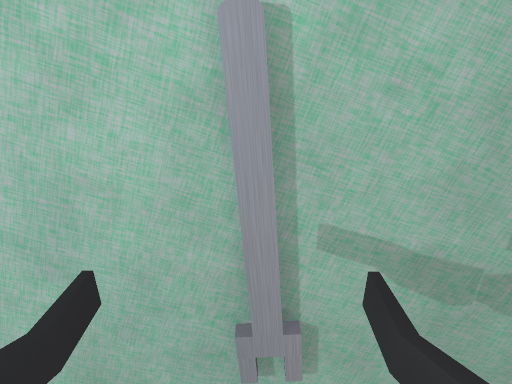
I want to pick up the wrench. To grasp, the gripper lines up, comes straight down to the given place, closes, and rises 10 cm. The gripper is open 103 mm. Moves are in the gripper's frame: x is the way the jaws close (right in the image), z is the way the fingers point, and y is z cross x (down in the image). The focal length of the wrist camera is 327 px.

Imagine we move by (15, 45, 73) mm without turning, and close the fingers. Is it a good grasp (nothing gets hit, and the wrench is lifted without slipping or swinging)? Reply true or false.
false
